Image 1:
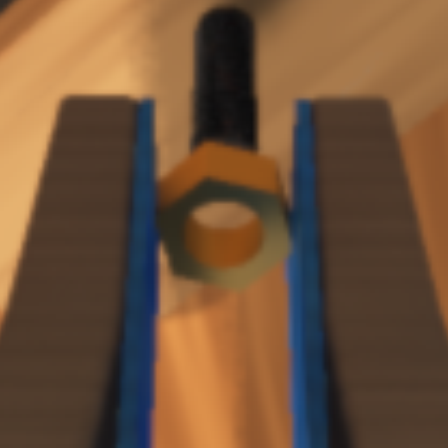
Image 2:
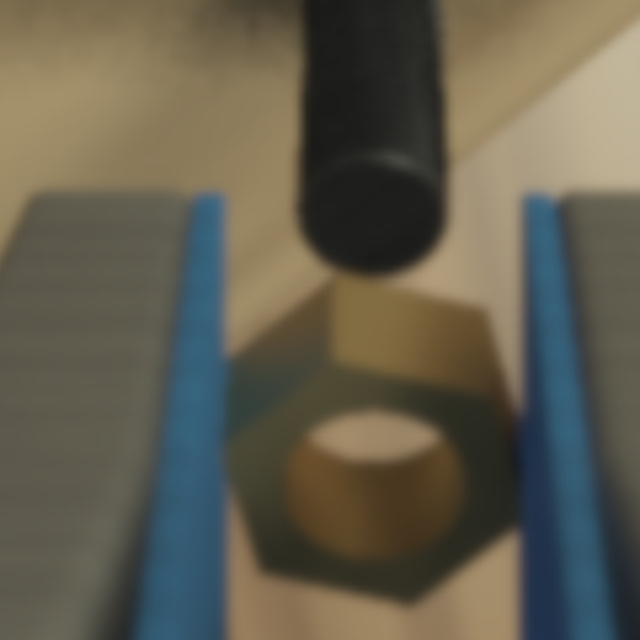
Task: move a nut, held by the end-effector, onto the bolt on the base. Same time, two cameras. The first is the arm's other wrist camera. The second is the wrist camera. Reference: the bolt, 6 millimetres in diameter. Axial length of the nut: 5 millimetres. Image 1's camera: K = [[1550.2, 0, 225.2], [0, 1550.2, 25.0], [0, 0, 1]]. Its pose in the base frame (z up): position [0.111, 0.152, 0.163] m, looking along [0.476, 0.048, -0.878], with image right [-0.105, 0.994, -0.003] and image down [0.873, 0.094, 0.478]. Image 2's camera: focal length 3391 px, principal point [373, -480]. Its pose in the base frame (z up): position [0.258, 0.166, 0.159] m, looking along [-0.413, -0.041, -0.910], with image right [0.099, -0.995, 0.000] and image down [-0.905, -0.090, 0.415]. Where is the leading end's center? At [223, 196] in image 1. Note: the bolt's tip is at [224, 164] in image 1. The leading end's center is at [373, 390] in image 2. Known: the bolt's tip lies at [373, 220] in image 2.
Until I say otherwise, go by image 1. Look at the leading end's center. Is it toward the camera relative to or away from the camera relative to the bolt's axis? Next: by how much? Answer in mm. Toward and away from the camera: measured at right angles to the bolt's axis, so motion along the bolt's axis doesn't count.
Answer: Toward, 2 mm

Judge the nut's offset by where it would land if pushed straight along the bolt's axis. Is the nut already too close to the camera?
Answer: Yes

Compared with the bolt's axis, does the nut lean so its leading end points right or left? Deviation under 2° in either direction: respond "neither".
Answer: neither

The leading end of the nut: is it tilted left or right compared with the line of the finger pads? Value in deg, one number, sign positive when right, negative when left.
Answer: 0
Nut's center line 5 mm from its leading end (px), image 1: [223, 234]
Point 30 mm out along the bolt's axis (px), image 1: [222, 416]
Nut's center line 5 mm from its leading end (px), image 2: [373, 485]
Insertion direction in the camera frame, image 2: [0.00, -0.41, 0.91]
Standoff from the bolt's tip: 7 mm
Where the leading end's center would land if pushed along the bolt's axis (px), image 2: [373, 262]
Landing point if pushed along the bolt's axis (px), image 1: [224, 145]
